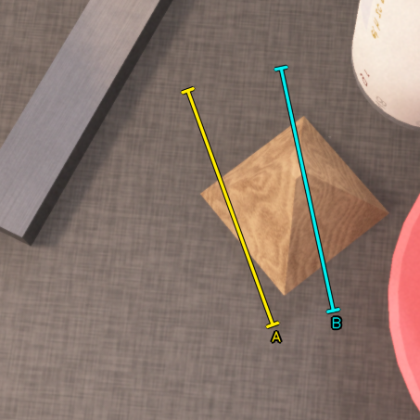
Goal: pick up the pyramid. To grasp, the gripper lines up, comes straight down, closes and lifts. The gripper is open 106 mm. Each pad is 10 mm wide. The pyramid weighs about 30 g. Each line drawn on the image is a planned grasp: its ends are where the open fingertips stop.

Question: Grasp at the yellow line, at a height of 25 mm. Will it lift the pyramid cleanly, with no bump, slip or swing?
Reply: No.
